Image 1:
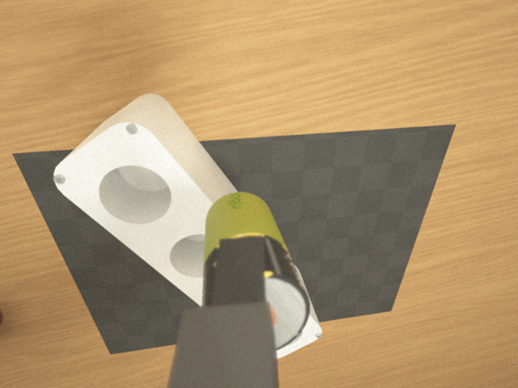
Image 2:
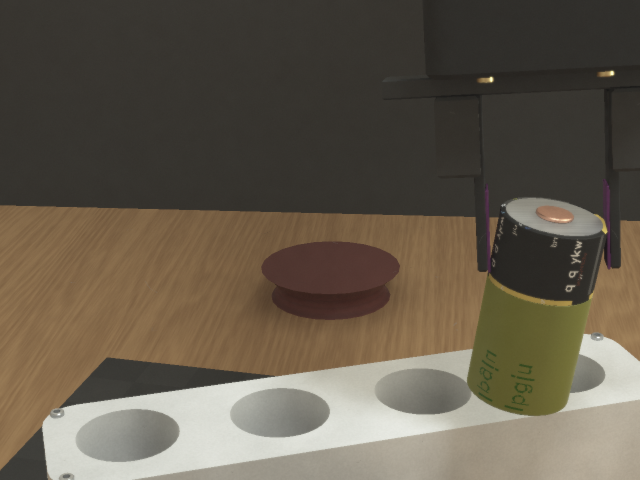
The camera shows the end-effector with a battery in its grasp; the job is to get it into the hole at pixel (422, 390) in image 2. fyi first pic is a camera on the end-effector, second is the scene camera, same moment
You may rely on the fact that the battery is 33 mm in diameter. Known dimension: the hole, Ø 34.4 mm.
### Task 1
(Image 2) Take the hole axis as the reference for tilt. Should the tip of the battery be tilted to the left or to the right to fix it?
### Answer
The tip should be tilted to the right.

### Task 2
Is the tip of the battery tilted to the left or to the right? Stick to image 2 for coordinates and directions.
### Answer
The tip is tilted to the left.

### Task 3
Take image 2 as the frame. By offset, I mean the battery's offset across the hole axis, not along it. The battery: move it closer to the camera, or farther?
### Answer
Farther

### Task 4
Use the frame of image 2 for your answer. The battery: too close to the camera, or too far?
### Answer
Too close

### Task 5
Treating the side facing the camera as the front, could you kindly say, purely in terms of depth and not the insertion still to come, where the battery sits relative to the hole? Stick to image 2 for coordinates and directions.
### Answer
In front of it

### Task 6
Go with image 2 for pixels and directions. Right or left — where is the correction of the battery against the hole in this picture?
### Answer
Left
